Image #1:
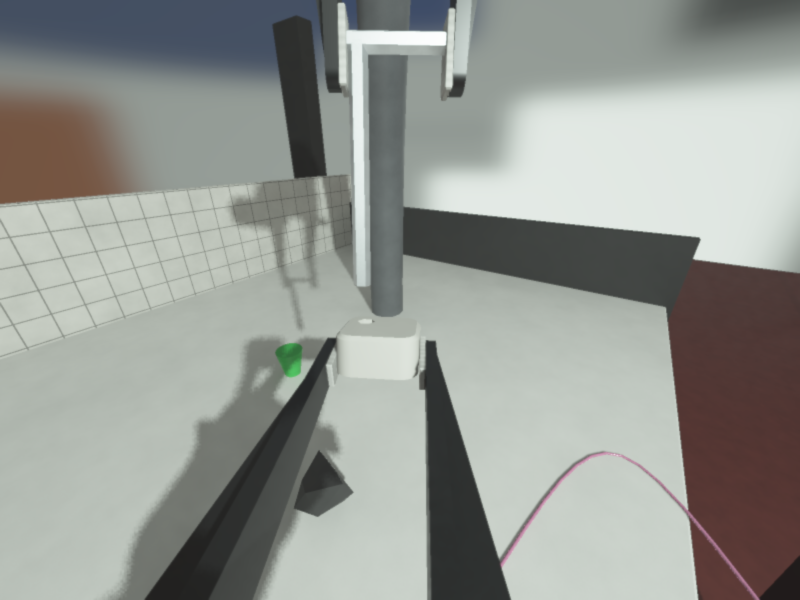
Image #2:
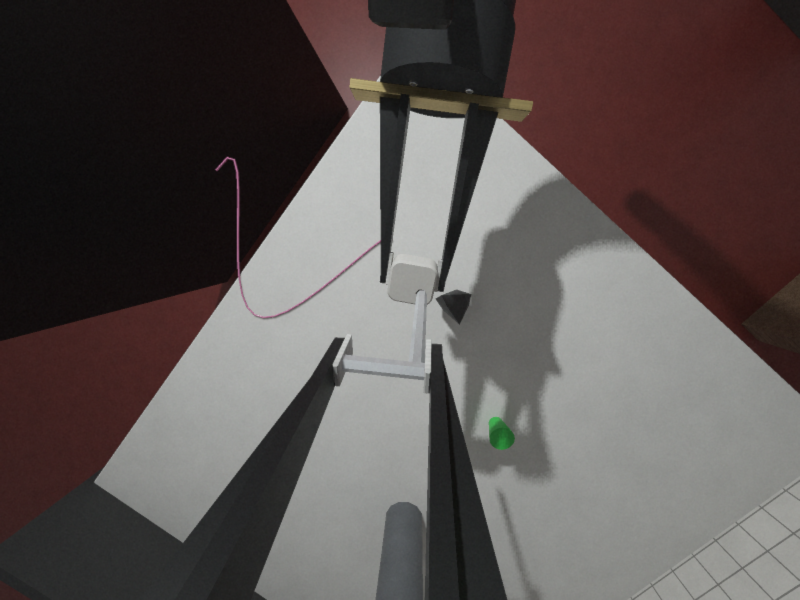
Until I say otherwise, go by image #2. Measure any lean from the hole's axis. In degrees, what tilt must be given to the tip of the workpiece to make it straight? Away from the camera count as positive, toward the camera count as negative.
-2.7°
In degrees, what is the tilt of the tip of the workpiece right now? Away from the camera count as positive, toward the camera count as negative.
+2.7°
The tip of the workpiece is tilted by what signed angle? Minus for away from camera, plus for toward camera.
-2.7°
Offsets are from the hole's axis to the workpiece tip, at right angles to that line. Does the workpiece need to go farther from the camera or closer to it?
Farther from the camera, by 7.2 mm.
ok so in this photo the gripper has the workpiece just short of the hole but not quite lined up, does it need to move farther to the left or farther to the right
farther to the left
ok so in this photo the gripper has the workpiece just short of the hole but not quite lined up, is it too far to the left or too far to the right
too far to the right
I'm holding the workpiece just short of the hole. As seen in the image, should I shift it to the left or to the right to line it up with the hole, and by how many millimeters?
To the left, 0.9 mm
